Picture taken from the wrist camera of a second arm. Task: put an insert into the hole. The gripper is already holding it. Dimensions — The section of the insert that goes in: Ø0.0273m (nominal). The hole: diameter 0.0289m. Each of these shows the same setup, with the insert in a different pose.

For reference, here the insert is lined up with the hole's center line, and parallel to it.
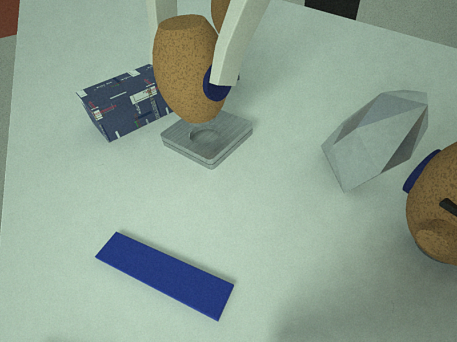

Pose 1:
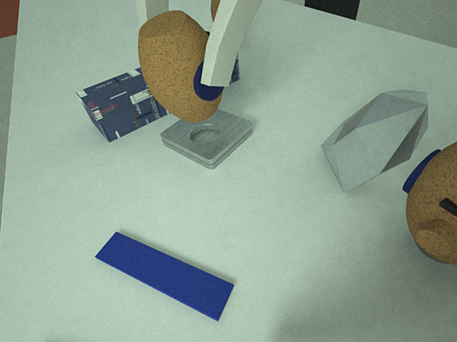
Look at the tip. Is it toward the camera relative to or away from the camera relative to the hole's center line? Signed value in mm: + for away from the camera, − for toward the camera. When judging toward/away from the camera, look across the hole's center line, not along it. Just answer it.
-2.0
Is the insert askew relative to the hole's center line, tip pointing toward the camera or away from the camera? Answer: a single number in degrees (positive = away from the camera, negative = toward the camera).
6
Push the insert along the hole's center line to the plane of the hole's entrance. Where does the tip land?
(206, 134)
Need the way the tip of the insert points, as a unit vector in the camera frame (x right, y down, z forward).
[0.25, 0.57, 0.78]

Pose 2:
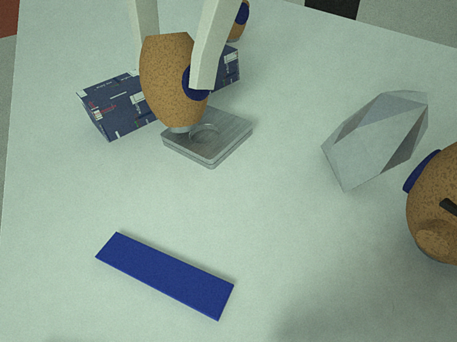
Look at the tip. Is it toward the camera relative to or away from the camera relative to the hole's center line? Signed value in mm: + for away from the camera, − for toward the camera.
6.9
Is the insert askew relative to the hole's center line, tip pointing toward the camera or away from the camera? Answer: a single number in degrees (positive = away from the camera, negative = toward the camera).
-17
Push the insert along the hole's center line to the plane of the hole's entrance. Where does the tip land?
(185, 133)
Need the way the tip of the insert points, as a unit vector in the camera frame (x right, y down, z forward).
[0.10, 0.88, 0.47]
